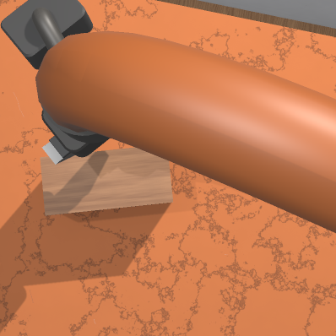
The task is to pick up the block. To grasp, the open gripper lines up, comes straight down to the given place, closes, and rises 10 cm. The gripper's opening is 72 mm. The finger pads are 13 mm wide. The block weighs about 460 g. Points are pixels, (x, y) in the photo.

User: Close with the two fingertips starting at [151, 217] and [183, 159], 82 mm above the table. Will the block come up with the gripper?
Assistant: No
